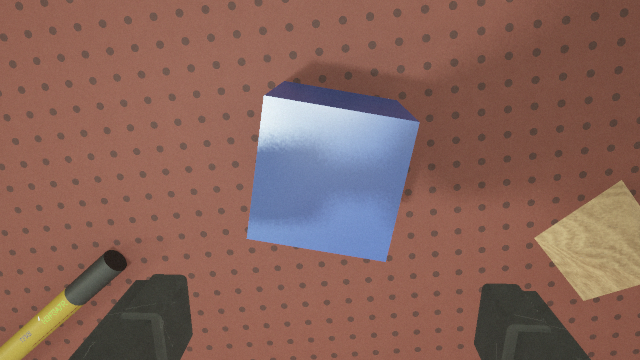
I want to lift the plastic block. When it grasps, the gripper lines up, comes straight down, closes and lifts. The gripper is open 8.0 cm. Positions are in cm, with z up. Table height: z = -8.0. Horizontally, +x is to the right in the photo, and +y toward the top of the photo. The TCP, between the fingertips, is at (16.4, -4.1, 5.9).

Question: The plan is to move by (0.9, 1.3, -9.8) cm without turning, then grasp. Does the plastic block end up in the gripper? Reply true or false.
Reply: false

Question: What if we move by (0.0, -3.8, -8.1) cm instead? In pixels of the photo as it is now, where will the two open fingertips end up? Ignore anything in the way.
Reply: (253, 272) and (414, 277)
